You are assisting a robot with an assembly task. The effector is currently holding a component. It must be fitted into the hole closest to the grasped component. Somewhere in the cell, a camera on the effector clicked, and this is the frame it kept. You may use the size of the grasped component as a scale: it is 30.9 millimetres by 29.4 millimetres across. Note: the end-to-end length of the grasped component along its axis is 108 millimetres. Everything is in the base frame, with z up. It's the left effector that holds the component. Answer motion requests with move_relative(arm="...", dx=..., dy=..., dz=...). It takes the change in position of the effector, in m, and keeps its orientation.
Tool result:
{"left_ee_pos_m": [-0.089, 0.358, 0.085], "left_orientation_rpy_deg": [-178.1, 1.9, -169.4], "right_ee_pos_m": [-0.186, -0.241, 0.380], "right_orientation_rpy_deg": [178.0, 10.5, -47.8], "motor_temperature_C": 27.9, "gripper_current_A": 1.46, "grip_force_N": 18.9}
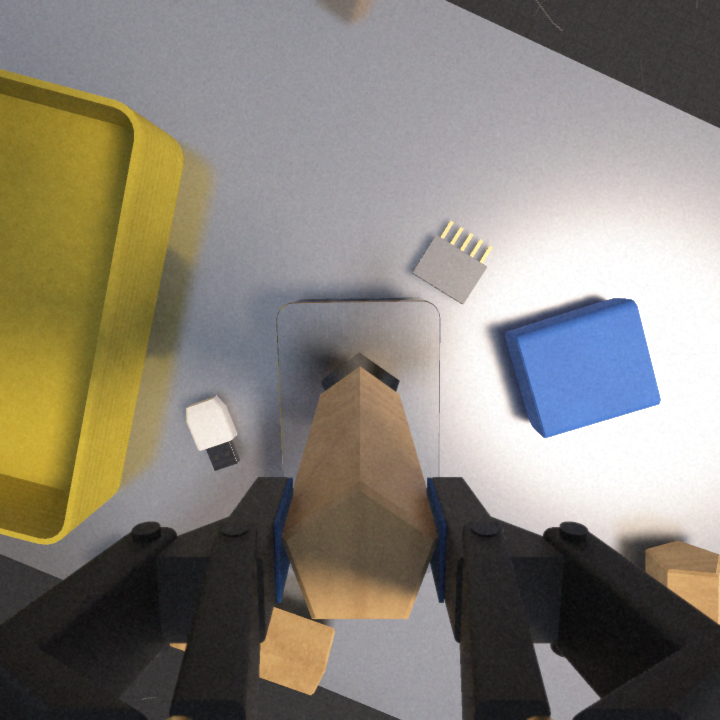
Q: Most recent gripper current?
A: 1.46 A
